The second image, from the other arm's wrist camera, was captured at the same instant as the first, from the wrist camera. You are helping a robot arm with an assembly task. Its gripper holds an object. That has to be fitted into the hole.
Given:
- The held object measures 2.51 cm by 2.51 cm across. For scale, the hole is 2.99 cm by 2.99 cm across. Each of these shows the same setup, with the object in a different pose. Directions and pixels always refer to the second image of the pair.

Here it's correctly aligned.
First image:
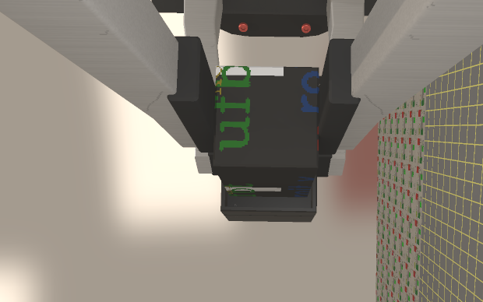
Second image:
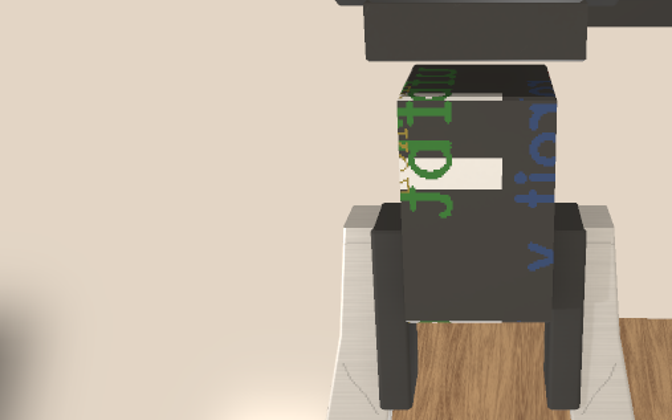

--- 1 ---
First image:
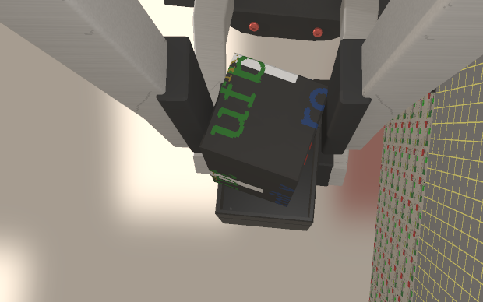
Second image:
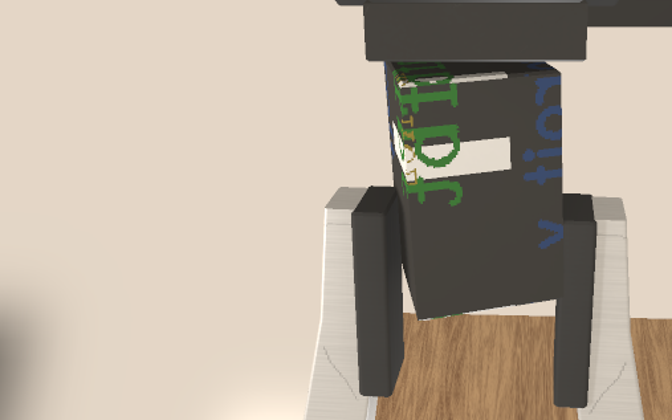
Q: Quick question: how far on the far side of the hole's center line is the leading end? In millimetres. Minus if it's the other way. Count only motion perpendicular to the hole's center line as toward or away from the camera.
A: -3
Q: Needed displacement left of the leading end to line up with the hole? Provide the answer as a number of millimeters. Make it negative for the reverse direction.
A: -2
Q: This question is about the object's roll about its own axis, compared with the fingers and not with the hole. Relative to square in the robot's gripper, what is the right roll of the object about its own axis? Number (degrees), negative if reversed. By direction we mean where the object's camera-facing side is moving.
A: 18
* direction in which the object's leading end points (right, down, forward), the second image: [-0.04, -0.96, -0.29]
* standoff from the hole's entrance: 3 mm

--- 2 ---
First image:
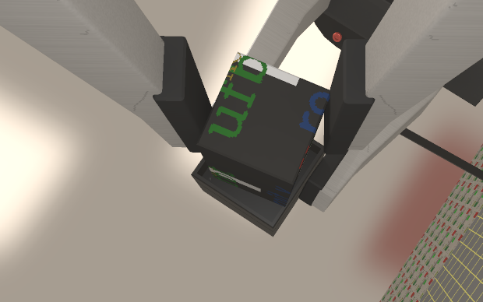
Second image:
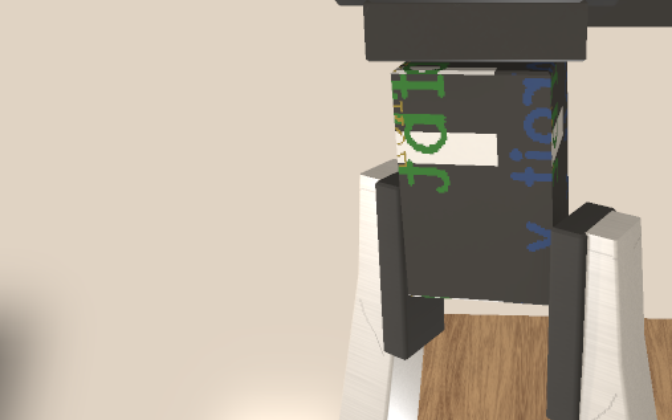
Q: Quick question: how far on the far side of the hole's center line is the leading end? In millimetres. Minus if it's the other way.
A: -1
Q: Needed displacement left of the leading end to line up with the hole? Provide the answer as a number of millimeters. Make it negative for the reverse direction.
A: 1
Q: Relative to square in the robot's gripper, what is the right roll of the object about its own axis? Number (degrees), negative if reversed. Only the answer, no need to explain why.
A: 22
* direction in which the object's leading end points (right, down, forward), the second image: [-0.04, -0.95, -0.31]
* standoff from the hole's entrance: 2 mm

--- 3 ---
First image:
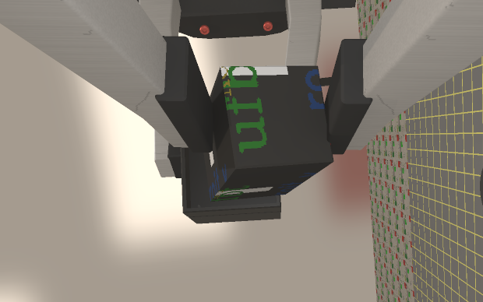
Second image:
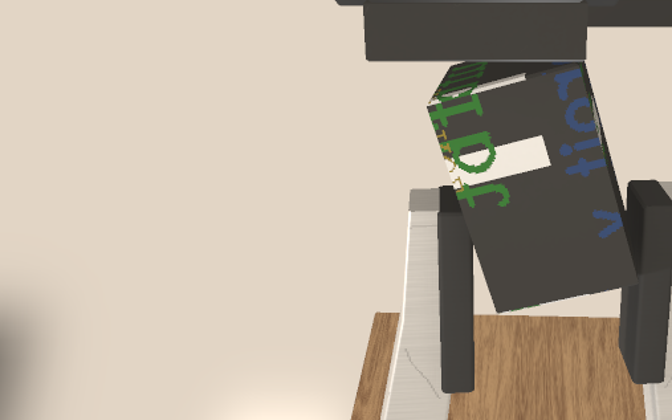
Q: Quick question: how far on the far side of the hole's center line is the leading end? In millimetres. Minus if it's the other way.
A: 1
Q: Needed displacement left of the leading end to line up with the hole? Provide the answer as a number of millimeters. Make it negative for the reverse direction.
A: 5
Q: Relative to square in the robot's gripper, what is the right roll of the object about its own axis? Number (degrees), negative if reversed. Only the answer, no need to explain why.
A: -10
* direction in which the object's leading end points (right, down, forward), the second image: [-0.29, -0.92, -0.28]
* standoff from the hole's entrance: 4 mm

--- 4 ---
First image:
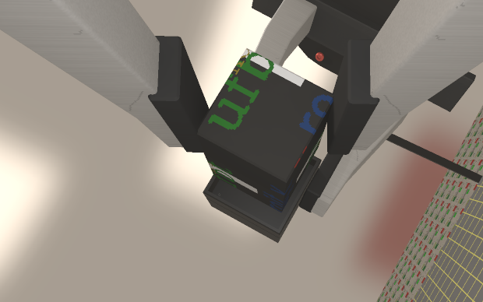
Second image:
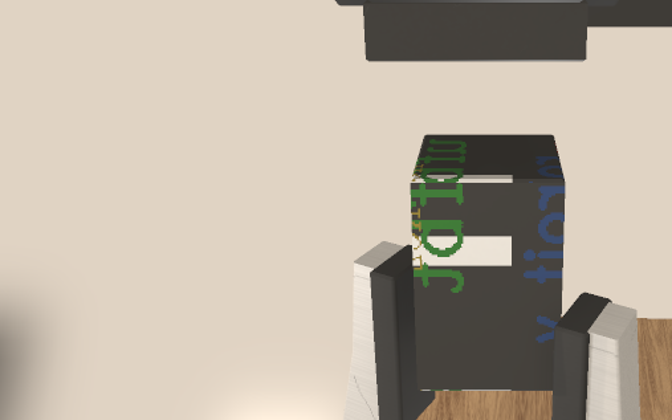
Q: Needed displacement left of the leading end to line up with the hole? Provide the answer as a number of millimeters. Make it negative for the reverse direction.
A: 2
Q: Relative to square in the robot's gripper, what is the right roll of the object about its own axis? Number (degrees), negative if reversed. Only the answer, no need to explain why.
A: 28
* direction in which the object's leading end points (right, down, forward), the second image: [0.00, -0.96, -0.29]
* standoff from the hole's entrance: 20 mm

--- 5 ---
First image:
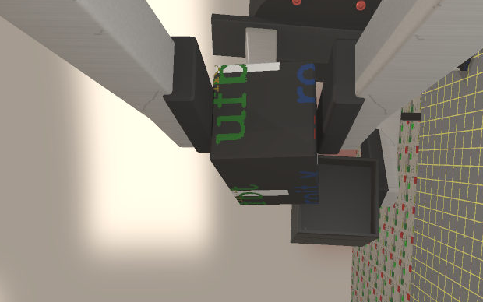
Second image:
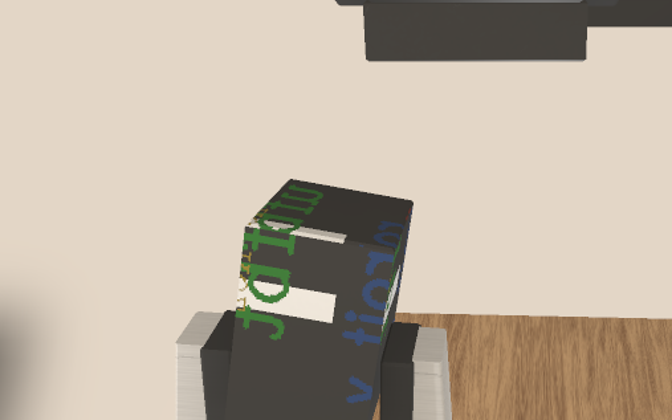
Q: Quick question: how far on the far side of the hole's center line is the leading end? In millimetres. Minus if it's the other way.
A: 4
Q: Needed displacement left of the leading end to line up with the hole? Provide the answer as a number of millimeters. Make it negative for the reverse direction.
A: -26
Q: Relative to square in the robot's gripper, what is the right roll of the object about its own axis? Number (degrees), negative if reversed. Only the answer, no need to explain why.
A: 0
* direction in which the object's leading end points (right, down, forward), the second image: [0.18, -0.95, -0.24]
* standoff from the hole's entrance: 31 mm
